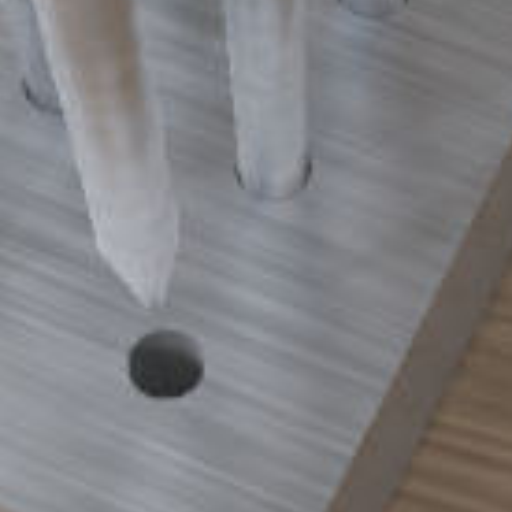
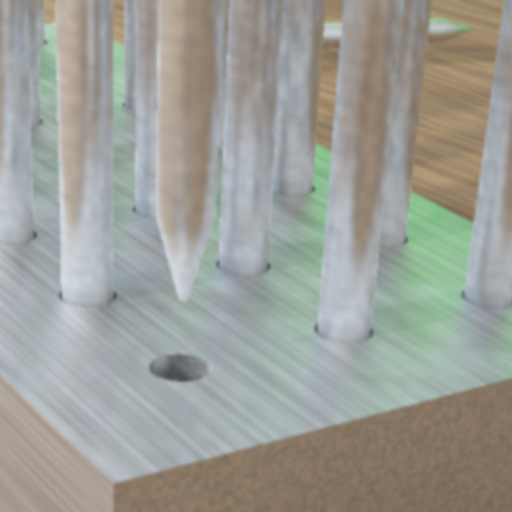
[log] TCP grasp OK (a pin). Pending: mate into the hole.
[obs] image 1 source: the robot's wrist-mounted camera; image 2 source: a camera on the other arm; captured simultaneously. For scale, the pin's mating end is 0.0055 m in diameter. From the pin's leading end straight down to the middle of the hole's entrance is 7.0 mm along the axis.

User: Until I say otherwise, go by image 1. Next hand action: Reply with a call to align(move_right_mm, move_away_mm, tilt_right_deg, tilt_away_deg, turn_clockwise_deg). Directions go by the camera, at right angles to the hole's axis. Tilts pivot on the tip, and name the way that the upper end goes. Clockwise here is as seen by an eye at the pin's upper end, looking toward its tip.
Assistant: align(-0.1, -0.2, 0, 0, 0)
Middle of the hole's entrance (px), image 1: (166, 364)
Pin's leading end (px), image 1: (154, 308)
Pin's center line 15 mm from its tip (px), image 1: (123, 164)
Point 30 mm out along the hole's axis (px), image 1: (101, 67)
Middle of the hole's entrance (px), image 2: (180, 367)
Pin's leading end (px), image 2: (183, 298)
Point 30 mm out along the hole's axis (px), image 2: (188, 48)
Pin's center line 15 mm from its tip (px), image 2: (187, 140)
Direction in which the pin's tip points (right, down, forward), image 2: [-0.05, 0.84, 0.55]
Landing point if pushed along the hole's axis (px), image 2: (181, 366)
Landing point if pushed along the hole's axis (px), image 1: (166, 361)
